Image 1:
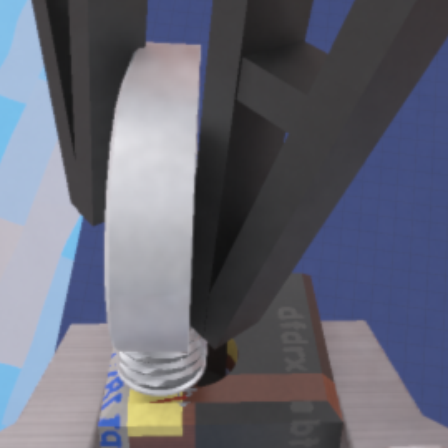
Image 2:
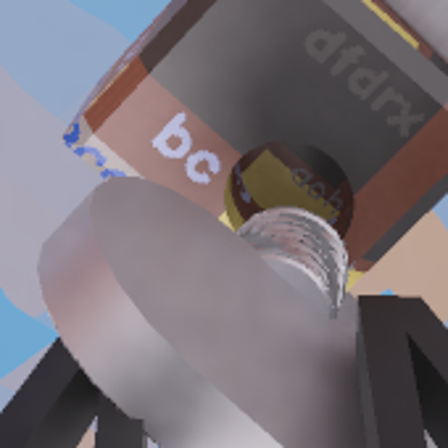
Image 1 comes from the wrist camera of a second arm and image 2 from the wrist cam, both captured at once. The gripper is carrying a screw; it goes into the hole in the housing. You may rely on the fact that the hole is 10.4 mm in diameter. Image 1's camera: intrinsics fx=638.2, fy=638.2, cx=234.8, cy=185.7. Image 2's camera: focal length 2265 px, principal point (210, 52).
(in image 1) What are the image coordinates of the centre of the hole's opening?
(193, 353)

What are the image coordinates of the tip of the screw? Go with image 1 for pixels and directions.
(161, 364)

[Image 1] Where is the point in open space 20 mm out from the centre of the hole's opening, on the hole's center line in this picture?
(188, 204)

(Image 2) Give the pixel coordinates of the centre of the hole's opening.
(288, 201)

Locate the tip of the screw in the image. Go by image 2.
(288, 263)

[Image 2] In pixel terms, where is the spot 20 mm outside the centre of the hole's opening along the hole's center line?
(249, 309)

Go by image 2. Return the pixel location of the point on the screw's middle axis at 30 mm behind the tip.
(229, 422)

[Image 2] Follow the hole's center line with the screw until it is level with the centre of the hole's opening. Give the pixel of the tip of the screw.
(291, 255)

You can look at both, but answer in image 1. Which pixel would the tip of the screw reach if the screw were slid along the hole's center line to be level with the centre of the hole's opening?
(161, 374)

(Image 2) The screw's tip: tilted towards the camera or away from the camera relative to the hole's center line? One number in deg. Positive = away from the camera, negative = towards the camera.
3

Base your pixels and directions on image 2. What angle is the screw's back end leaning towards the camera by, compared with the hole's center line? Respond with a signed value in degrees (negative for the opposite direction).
3

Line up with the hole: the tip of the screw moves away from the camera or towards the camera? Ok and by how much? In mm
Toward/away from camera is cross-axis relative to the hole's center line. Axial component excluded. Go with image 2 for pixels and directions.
towards, 4 mm

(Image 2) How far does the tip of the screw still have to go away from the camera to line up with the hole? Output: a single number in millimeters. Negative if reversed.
-4

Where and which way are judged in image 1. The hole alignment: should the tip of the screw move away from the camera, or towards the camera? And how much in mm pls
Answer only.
away, 3 mm

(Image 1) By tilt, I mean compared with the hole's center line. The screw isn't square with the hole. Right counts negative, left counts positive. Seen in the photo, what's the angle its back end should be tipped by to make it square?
3°

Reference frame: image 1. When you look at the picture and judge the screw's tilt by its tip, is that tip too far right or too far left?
The tip is too far left.
